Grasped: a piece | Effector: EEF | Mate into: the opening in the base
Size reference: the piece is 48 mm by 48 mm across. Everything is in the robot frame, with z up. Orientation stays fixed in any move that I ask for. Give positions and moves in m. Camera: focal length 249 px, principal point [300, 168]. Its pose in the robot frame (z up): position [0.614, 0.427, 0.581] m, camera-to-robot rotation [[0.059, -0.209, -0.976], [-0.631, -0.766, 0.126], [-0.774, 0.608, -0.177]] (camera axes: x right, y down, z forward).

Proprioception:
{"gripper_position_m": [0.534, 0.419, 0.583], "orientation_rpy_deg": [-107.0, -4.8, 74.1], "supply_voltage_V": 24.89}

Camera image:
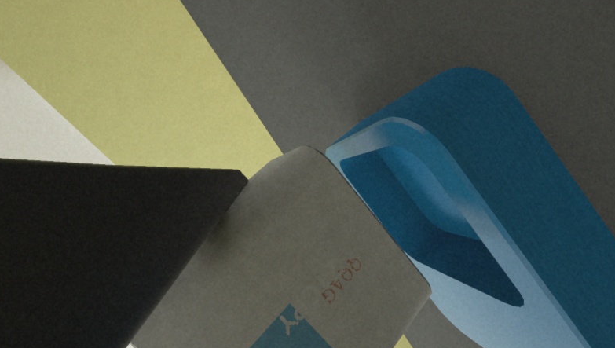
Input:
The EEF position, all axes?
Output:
[0.534, 0.419, 0.583]
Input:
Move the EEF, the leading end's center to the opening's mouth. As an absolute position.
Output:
[0.532, 0.403, 0.565]
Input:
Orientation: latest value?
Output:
[-107.0, -4.8, 74.1]
